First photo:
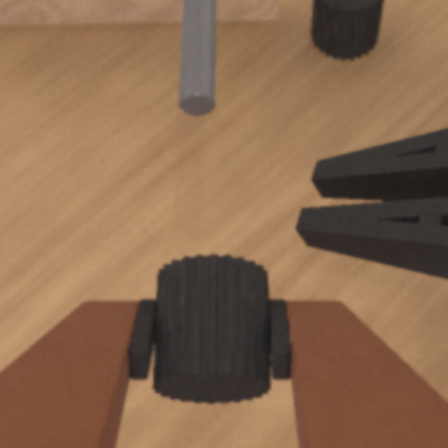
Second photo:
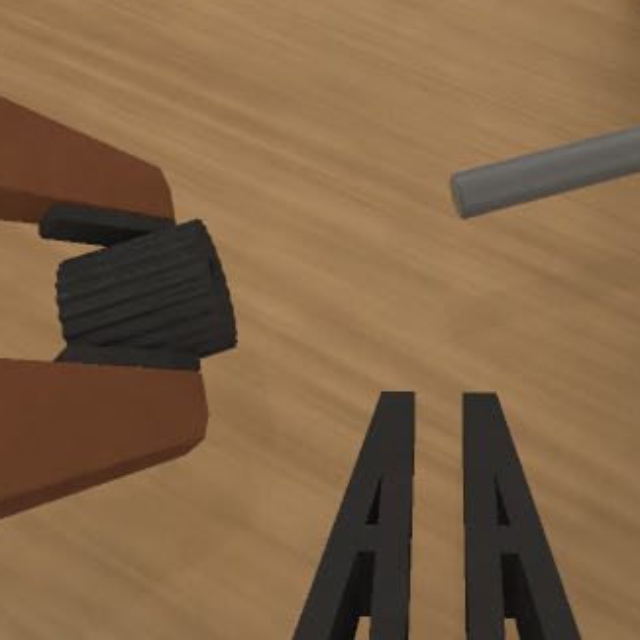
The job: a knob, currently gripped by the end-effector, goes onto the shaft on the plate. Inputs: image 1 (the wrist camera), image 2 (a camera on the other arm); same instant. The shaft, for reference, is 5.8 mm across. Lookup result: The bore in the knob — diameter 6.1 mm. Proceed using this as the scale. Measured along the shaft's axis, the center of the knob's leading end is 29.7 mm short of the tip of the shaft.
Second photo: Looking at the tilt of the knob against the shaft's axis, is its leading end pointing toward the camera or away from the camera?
toward
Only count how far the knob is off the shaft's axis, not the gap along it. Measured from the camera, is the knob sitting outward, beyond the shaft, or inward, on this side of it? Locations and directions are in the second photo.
Inward
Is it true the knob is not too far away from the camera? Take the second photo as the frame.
Yes
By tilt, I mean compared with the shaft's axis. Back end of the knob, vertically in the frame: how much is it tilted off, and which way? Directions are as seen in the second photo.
2.9°, down
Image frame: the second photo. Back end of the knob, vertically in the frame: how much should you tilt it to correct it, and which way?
2.9°, up
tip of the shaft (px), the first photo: (196, 106)
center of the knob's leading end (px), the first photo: (212, 275)
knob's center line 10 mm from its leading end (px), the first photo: (212, 346)
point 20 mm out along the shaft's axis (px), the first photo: (193, 215)
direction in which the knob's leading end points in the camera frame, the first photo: [0.00, -0.88, 0.48]
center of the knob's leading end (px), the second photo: (216, 282)
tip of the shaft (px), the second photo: (455, 197)
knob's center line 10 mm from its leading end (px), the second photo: (131, 309)
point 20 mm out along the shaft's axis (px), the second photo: (294, 239)
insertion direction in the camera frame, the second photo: [0.96, -0.23, 0.18]
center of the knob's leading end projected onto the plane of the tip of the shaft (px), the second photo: (462, 216)
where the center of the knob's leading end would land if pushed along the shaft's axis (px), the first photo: (215, 106)
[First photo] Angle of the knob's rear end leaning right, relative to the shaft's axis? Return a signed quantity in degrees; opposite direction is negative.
+0.3
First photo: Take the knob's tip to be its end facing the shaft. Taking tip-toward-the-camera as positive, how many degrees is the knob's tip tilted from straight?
5.9 degrees
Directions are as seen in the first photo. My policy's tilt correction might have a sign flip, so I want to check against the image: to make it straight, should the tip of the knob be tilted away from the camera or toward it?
The tip should be tilted away from the camera.
